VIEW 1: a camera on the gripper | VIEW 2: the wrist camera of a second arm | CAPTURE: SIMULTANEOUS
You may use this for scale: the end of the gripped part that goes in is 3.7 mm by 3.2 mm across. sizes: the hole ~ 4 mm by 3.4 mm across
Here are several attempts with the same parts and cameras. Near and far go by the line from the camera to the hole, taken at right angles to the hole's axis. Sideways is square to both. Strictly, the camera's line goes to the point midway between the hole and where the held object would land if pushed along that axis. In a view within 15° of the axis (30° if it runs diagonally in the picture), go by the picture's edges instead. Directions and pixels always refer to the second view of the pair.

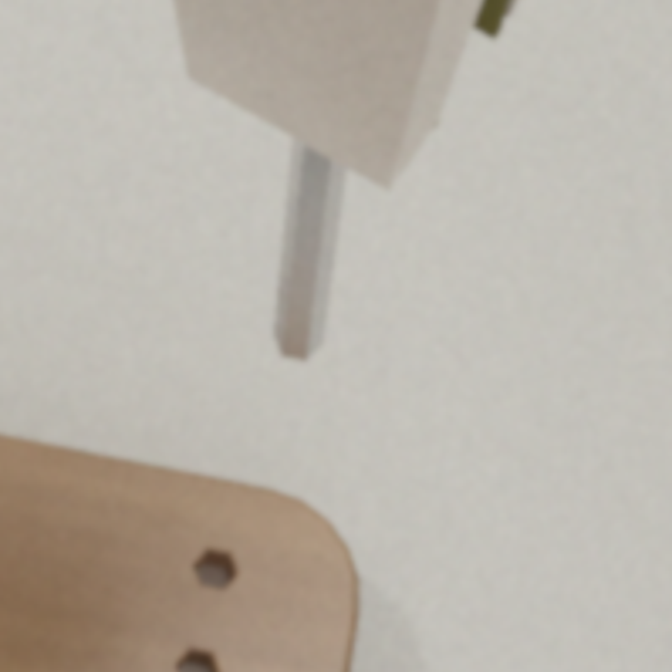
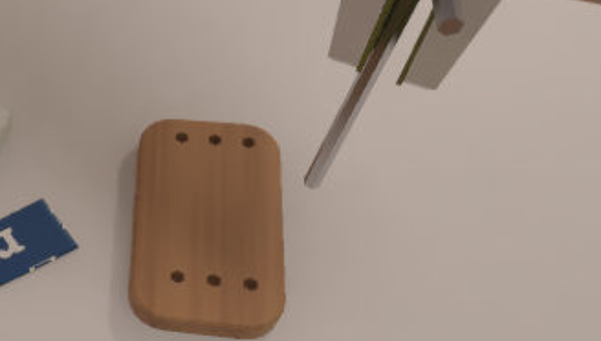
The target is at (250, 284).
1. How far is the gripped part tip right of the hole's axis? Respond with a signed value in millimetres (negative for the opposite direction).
2.2
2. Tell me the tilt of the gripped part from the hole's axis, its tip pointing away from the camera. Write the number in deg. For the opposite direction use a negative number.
-7

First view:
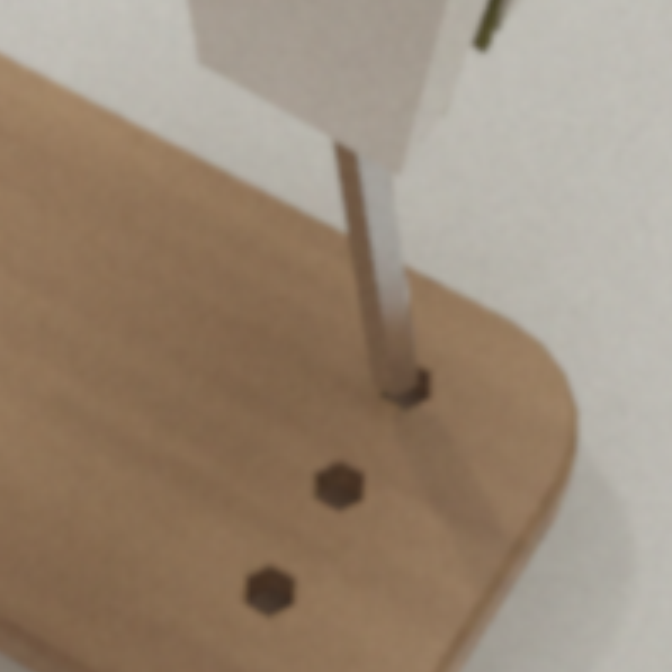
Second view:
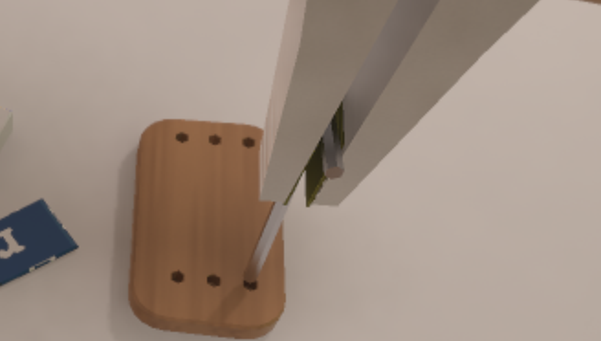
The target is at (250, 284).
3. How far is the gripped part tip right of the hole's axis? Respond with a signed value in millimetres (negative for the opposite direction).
-1.0
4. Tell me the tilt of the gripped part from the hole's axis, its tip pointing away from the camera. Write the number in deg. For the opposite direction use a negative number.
-9

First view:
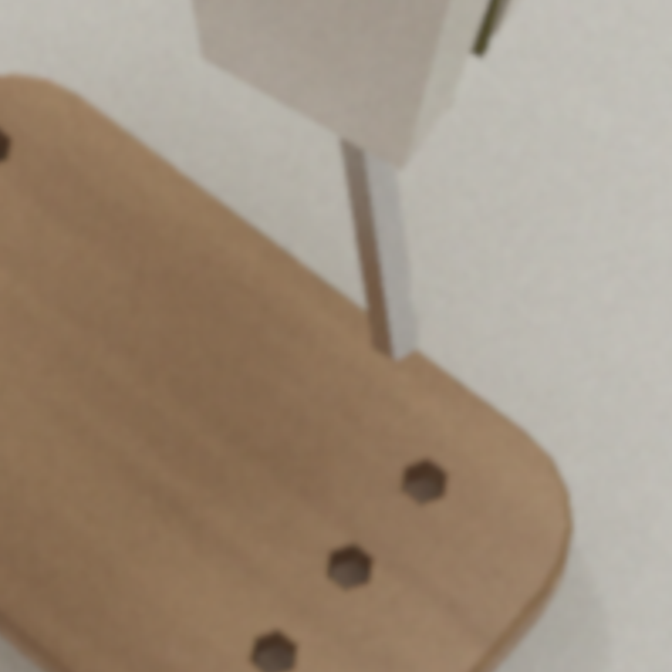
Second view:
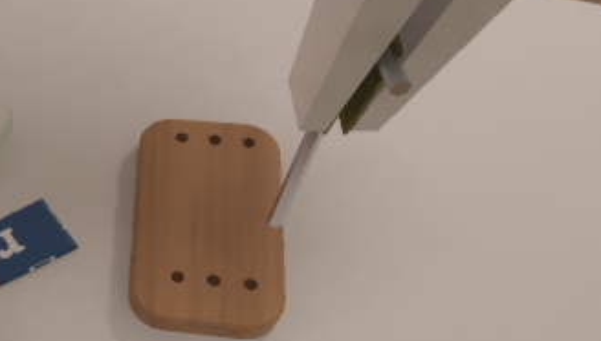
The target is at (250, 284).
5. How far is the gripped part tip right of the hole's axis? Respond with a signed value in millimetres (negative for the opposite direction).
-1.3
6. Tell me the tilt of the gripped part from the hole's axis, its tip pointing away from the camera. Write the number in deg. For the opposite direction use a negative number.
-8
